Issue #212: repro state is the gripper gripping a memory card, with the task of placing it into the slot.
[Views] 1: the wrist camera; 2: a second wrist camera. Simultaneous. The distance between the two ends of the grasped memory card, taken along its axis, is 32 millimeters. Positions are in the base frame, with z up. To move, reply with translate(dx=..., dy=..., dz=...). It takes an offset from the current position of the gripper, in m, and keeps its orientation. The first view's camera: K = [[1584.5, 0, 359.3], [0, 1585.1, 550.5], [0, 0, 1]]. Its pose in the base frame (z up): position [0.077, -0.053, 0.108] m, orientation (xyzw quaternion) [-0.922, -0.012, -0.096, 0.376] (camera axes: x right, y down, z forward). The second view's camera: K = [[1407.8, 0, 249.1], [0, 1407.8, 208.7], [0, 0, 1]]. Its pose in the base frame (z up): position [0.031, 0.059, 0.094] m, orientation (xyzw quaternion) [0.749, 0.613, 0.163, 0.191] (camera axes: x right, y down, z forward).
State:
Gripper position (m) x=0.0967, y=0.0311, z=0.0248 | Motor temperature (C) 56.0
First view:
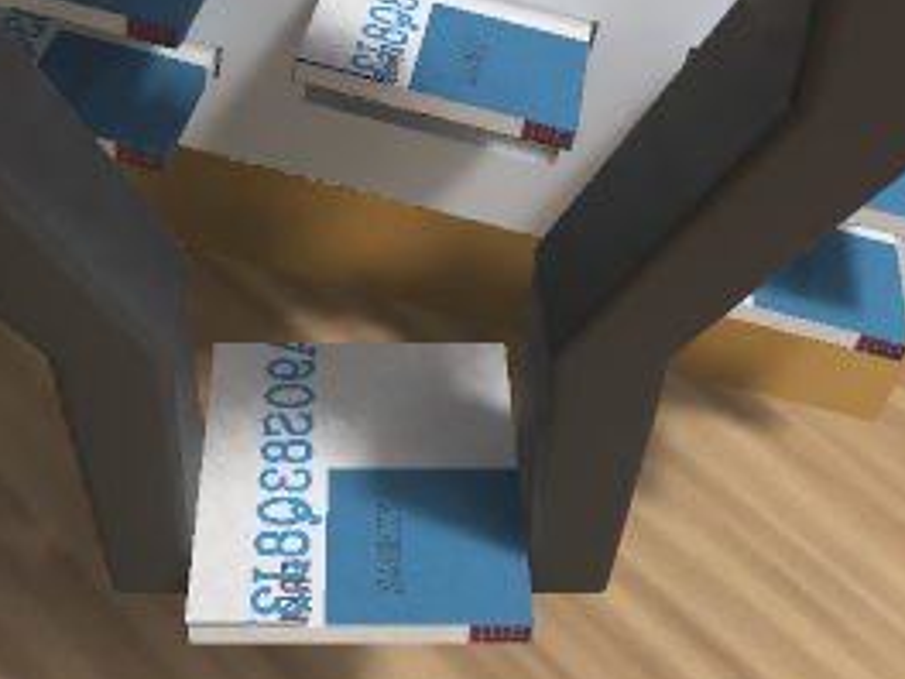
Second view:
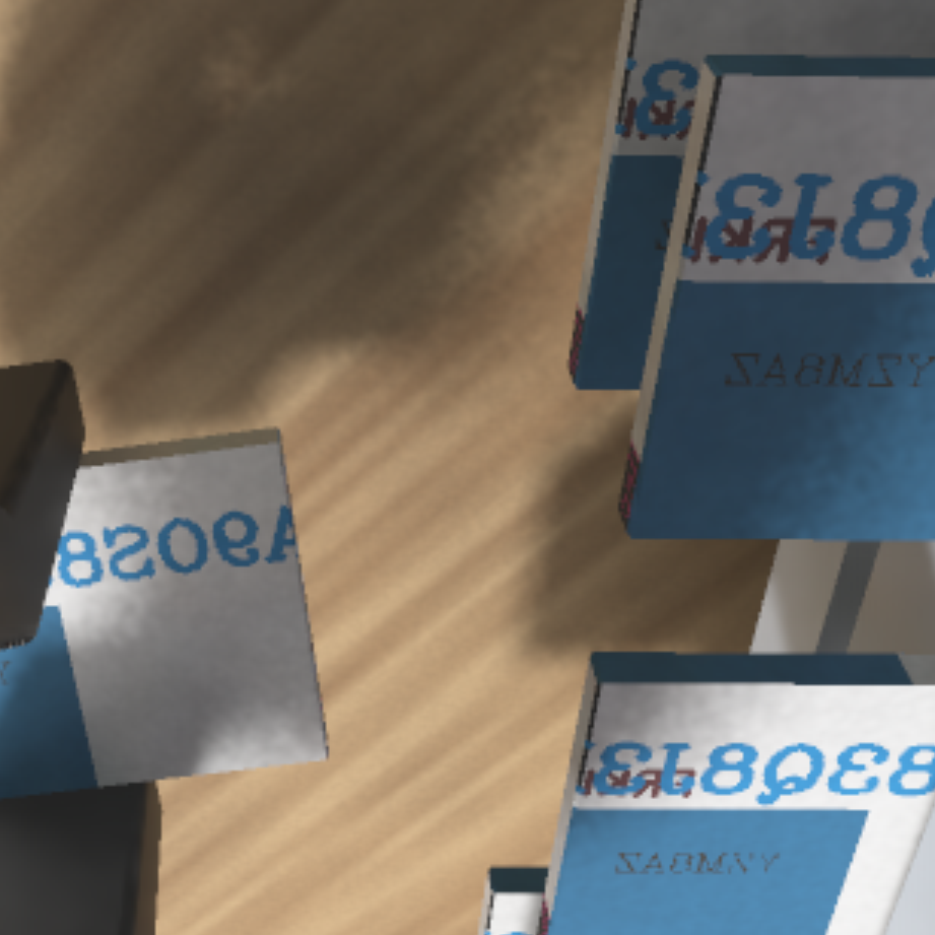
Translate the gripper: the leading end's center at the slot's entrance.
translate(dx=0.0080, dy=0.0320, dz=0.0042)
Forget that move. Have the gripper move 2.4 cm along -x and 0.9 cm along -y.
translate(dx=-0.0240, dy=-0.0090, dz=0.0000)
